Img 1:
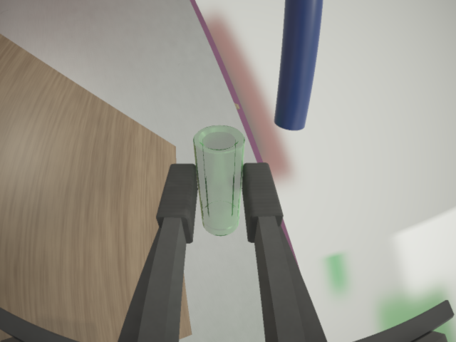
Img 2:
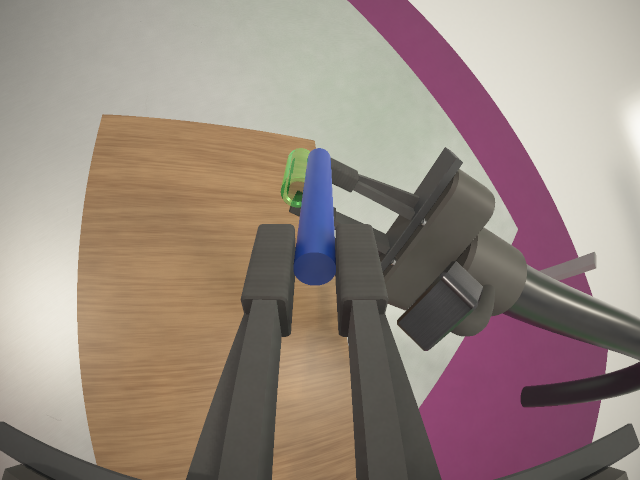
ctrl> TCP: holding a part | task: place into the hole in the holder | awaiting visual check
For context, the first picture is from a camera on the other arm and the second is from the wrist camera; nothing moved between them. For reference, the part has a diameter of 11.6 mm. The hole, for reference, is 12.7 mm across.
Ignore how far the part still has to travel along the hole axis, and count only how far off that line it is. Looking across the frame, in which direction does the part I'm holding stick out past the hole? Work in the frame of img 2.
To the right.
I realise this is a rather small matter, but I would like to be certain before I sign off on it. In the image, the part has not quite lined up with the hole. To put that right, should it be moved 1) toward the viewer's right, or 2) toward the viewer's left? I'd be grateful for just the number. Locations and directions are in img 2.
2
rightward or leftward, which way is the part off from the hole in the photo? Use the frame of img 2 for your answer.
rightward
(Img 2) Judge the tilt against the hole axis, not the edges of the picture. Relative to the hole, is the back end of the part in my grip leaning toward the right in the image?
No
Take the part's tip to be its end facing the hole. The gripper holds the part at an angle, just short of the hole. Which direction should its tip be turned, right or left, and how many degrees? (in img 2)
Left, 2 degrees
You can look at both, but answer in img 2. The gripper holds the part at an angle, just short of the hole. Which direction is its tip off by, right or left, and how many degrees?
Right, 2 degrees
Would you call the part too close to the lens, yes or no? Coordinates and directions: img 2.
Yes
